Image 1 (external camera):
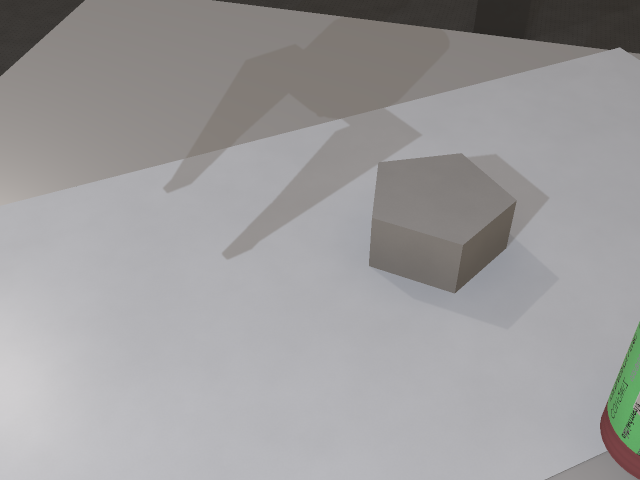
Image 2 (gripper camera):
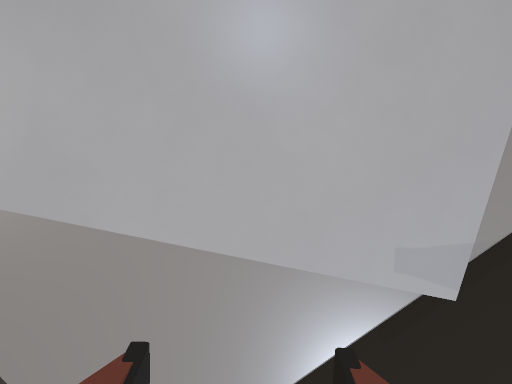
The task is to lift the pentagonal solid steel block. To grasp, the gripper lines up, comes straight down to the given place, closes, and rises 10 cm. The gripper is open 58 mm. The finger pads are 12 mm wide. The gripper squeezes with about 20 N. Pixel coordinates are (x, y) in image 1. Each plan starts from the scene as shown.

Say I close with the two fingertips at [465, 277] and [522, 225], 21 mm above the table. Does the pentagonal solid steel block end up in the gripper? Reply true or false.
false

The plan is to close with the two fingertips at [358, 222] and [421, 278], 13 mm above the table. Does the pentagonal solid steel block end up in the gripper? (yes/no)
no
